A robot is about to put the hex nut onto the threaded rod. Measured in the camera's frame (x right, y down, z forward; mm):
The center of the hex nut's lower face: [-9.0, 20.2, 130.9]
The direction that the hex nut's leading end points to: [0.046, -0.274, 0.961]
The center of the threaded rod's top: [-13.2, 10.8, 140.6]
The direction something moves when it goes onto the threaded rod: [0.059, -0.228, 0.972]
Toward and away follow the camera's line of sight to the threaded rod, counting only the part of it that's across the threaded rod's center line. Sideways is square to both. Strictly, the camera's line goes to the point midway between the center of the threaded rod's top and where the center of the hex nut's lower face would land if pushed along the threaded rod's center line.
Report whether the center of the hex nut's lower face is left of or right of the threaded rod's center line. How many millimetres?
7 mm right
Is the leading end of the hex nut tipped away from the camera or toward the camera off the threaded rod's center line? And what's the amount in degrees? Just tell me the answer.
2 degrees toward
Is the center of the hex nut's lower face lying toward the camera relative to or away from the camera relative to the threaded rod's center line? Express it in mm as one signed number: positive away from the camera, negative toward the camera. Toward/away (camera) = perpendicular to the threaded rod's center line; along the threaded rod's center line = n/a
4
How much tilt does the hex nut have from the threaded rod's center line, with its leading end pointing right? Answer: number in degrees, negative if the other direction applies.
-2
